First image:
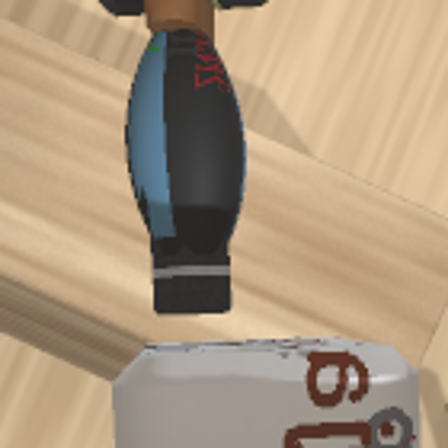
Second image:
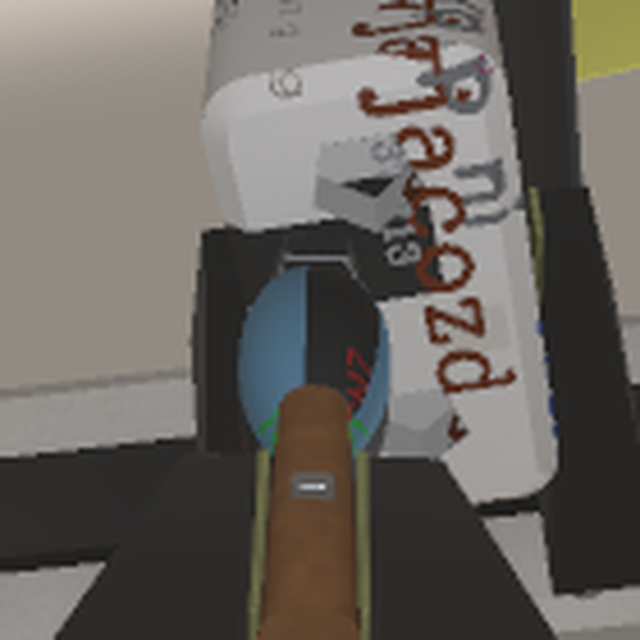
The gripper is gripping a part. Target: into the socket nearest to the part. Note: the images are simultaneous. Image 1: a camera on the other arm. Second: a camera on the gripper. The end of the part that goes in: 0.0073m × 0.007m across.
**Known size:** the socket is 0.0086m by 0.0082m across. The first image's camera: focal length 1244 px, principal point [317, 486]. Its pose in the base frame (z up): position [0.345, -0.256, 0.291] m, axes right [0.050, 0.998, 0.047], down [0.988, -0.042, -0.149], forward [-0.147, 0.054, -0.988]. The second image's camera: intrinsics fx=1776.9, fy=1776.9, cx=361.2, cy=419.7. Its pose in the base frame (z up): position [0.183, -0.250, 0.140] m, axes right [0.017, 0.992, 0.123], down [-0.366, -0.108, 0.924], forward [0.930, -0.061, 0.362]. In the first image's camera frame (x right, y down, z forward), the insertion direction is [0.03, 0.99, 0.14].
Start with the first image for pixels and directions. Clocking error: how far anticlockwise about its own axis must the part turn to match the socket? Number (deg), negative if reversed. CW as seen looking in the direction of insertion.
12
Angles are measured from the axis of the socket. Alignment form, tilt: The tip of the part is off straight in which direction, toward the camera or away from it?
The tip is off straight by 2° toward the camera.
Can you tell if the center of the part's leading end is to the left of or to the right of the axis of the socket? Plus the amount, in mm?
4.5 mm left
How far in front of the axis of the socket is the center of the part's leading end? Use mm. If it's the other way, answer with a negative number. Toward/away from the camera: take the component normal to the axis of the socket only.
5.1
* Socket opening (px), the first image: [244, 341]
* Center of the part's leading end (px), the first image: [195, 313]
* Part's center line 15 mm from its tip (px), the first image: [187, 149]
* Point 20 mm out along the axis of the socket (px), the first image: [235, 132]
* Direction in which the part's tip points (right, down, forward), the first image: [0.04, 0.99, 0.10]
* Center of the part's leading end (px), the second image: [317, 268]
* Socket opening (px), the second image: [366, 182]
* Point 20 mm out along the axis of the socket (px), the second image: [372, 337]
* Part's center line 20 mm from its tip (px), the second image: [313, 424]
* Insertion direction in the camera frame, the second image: [-0.02, -0.61, 0.79]
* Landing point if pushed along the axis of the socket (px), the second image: [317, 247]
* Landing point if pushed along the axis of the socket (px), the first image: [197, 344]
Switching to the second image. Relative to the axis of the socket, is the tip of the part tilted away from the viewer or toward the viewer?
Away
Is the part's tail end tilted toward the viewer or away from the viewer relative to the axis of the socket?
Toward
